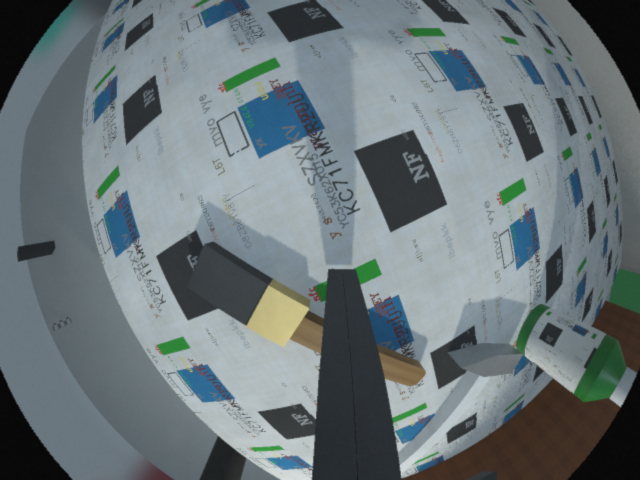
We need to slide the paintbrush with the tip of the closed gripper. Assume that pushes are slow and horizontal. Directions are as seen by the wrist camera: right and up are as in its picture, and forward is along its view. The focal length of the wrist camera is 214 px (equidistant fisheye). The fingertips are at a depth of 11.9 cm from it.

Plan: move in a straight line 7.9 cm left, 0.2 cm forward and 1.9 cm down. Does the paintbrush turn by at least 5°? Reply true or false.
true
